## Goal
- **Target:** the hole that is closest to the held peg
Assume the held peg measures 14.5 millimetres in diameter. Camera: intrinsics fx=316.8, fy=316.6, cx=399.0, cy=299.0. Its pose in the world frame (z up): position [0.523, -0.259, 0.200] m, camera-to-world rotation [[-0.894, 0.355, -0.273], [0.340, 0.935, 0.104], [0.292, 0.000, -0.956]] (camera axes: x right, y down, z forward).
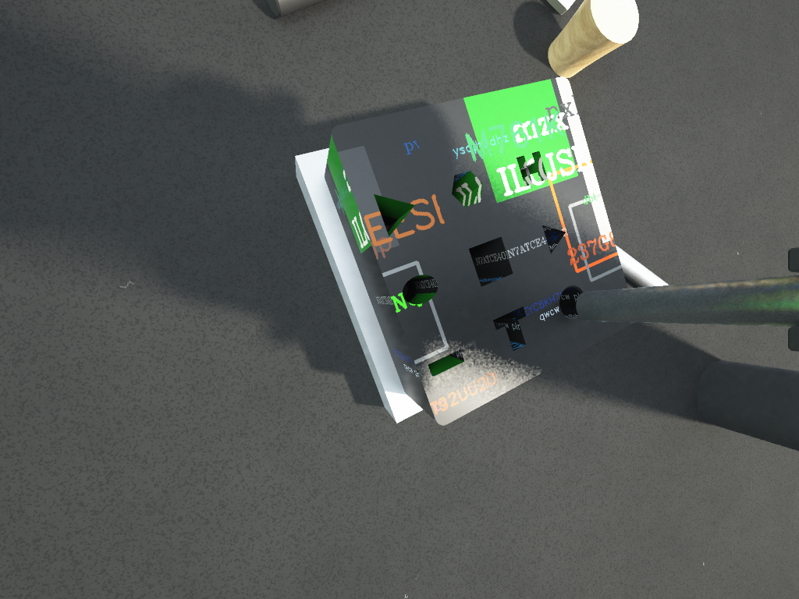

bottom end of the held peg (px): (587,306)
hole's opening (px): (572,302)
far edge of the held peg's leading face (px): (599,306)
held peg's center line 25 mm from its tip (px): (639,304)
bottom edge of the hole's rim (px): (572,317)
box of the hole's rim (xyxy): [560, 287, 584, 317]
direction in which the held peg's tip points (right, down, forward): [-0.29, 0.04, 0.96]
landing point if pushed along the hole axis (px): (577,306)

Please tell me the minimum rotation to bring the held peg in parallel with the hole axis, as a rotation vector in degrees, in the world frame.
[-2, 1, 0]

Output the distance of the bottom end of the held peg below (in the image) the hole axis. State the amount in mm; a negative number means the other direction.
+1.8

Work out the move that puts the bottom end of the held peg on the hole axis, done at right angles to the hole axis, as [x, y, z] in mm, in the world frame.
[2.1, -2.8, 0.0]

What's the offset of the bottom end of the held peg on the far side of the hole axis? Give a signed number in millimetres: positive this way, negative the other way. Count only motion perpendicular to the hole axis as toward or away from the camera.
+3.0

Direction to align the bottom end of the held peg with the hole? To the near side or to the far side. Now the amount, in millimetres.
3.0 mm to the near side

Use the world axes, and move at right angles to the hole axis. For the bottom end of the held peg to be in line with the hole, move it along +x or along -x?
+x

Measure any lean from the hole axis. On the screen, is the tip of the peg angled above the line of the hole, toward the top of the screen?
No

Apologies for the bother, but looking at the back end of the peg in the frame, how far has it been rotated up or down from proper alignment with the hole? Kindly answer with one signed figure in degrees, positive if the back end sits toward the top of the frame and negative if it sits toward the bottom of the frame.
+2°
